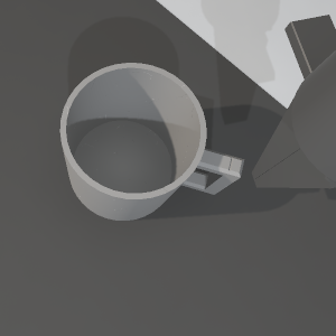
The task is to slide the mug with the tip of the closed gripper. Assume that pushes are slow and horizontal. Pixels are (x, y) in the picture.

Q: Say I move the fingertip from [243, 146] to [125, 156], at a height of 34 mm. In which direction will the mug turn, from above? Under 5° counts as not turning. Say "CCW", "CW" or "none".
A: none
